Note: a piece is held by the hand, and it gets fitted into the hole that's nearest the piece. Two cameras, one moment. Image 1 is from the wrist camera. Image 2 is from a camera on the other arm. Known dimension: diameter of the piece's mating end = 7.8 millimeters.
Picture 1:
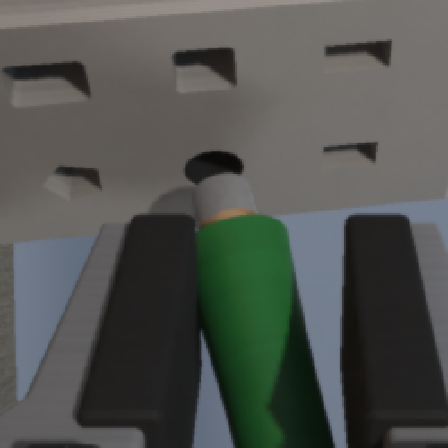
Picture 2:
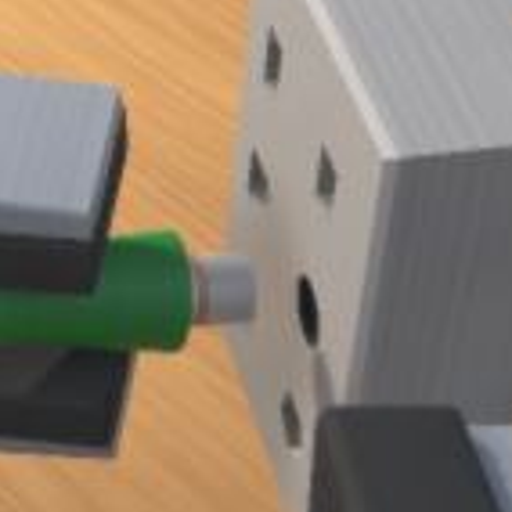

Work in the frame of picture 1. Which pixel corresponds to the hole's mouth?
(213, 169)
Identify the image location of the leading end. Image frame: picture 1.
(219, 190)
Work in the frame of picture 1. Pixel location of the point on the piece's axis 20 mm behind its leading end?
(256, 334)
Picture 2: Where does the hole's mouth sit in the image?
(307, 310)
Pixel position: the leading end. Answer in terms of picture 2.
(244, 289)
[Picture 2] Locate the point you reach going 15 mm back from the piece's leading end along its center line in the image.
(115, 292)
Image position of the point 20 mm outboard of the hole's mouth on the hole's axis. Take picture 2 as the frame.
(131, 331)
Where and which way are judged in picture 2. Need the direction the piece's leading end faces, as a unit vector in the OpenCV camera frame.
[0.98, 0.01, 0.21]
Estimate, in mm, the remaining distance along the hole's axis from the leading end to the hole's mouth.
6.3 mm
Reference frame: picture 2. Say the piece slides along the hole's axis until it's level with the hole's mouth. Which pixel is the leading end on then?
(298, 282)
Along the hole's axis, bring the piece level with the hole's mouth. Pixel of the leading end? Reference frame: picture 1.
(216, 151)
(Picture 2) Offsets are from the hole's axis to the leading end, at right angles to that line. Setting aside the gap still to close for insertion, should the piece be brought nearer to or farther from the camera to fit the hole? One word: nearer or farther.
nearer
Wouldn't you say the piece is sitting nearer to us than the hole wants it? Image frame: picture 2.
No
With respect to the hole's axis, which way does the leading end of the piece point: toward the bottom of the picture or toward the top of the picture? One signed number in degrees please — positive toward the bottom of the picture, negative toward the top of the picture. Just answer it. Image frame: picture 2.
5
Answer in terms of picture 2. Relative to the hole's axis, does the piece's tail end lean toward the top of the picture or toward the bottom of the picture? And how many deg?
5° up
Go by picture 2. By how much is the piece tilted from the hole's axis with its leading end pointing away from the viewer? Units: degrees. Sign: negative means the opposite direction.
7
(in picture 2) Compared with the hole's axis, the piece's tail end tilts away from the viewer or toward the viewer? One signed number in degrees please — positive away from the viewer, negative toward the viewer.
-7
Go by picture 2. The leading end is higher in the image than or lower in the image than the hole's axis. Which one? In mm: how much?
3.2 mm higher
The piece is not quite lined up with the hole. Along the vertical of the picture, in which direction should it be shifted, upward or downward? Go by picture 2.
Downward
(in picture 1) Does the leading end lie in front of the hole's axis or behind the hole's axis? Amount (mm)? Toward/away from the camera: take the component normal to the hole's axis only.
3.8 mm in front
